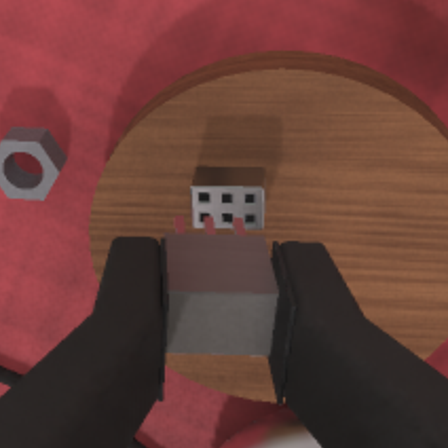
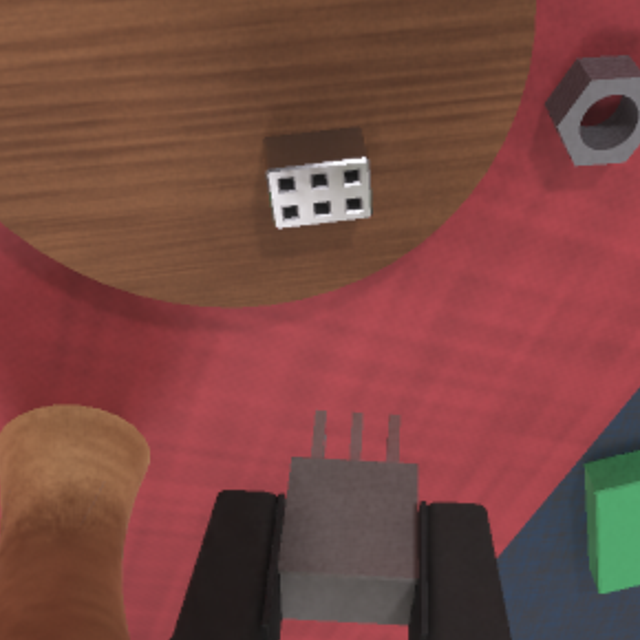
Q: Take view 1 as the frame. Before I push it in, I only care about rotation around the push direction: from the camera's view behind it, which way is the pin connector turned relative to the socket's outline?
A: Clockwise

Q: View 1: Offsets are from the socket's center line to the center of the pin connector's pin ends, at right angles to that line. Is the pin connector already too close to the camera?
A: Yes

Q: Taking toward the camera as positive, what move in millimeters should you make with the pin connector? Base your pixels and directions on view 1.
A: -15 mm

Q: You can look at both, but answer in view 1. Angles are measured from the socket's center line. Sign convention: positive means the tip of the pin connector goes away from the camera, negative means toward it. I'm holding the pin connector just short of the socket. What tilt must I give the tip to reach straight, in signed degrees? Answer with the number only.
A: -3

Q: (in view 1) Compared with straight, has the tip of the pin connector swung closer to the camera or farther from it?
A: farther

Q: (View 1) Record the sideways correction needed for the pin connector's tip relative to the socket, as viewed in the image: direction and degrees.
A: Right, 10°

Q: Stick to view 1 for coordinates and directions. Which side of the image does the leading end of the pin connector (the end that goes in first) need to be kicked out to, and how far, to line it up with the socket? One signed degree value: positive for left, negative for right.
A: -10°

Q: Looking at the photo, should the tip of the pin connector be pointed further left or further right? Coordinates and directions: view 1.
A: It should be pointed further right.

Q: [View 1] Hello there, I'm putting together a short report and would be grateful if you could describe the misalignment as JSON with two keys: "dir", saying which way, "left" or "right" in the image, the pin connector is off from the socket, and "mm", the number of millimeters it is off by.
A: {"dir": "left", "mm": 3}

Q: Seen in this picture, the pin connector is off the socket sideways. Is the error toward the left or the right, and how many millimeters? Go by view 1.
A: Toward the left, 3 mm

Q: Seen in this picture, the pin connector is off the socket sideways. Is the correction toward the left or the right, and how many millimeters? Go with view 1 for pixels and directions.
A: Toward the right, 3 mm
